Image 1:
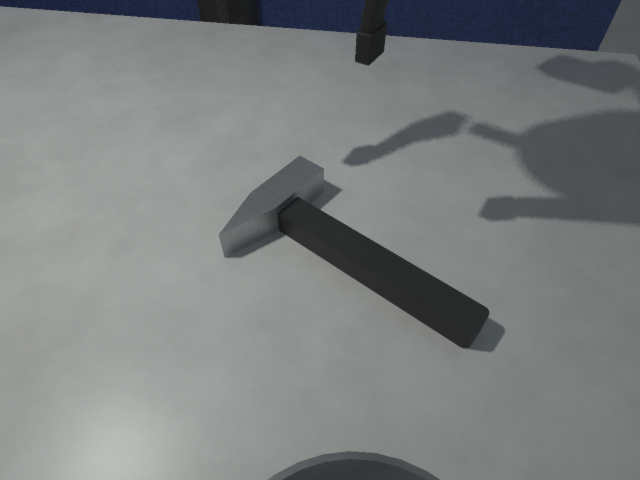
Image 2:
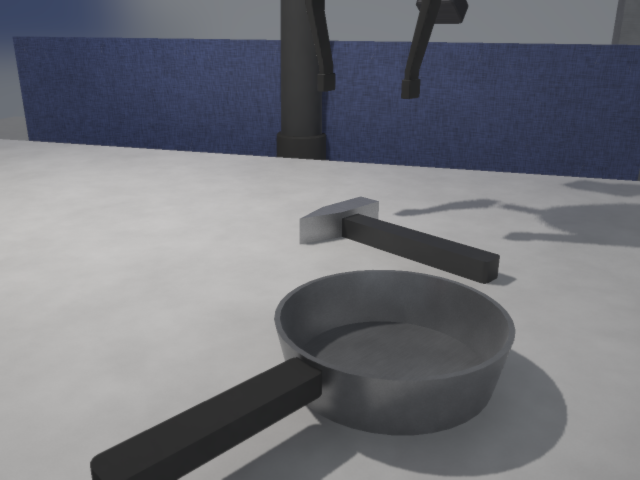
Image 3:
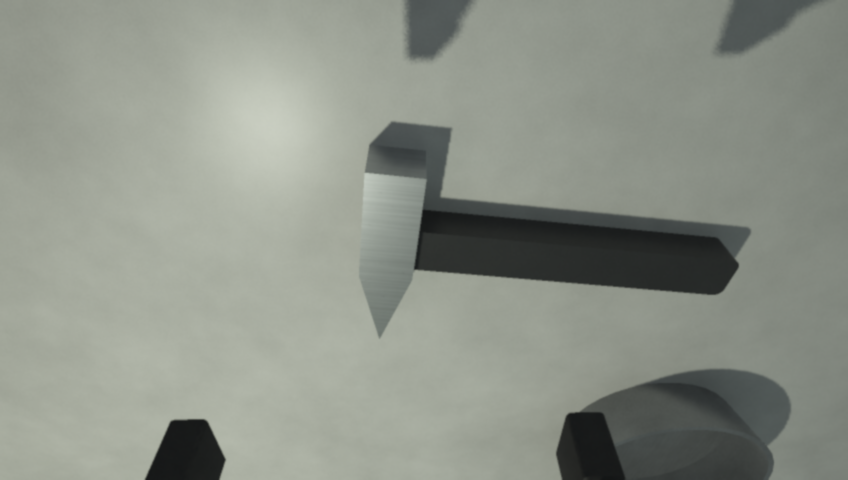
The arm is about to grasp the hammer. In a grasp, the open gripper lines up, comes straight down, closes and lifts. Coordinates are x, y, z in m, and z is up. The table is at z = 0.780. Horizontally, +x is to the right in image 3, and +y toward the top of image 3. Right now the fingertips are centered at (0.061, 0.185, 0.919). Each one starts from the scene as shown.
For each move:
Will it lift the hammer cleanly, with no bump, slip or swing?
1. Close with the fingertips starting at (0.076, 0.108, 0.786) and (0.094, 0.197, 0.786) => Yes.
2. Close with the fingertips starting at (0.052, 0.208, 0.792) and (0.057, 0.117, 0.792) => No.
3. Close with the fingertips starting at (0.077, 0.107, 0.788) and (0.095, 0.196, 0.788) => Yes.
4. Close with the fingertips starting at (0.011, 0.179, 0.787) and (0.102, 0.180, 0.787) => Yes.
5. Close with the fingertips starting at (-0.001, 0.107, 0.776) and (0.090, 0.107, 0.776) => No.
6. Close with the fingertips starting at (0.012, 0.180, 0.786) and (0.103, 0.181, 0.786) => Yes.
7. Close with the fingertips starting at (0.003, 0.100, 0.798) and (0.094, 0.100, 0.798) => No.
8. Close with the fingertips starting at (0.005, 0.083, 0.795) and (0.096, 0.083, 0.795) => No.
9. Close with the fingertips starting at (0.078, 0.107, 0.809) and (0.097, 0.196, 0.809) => No.
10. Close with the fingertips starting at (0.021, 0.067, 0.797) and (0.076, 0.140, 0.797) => No.
